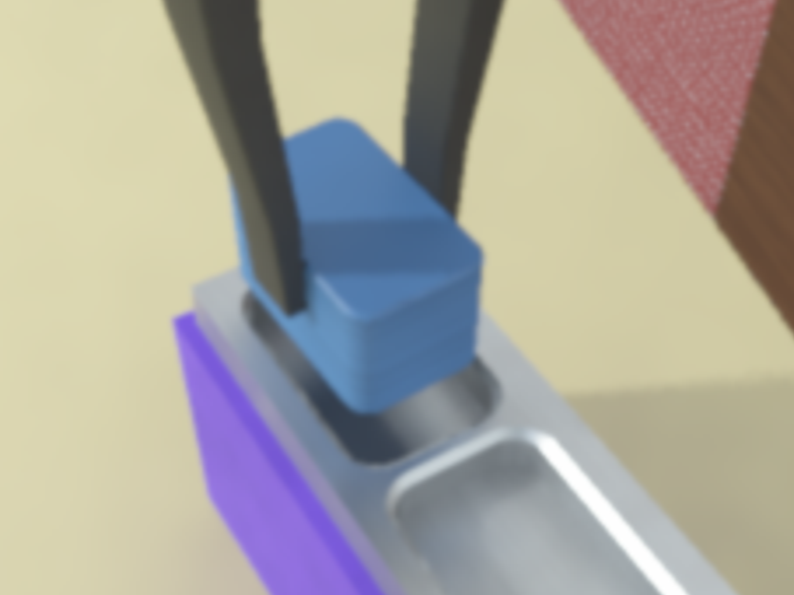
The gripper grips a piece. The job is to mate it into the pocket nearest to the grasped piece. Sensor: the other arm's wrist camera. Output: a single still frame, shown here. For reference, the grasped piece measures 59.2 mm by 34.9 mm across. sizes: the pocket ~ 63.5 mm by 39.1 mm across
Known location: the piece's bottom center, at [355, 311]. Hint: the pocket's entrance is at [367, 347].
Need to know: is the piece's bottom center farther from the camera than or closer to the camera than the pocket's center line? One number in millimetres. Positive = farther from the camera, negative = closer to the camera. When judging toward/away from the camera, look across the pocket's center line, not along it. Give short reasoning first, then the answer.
Bottom at [355, 311], pocket at [367, 347]
Gap along the axis ≈ 7.2 mm
Pushed straight in, it lands at [355, 331]
Its miss has a component of 16.1 px farther from the camera
Scale that way ≈ 3.08 px/mm
Offset = 16.1 / 3.08 = 5.2 mm
=> 5.2
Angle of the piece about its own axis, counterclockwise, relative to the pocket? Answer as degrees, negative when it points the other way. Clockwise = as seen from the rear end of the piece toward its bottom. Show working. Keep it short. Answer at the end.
Across its bottom, its midline runs from [296, 340] to [412, 283]
Matched to the pocket, that would run from [294, 338] to [413, 285]
So it's rolled about 2° counterclockwise
=> 2
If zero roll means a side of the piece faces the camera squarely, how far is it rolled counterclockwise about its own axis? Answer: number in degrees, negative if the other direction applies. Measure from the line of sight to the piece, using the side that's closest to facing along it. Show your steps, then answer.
Across its bottom, its midline runs from [296, 340] to [412, 283]
Square to the camera, that would run from [286, 313] to [423, 309]
So it's rolled about 31° counterclockwise
=> 31
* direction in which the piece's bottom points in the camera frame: [0.01, 0.59, 0.81]
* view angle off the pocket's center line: 41 degrees
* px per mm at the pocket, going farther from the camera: 3.1
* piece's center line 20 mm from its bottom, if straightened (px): [353, 251]
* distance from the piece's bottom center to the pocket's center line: 6.0 mm
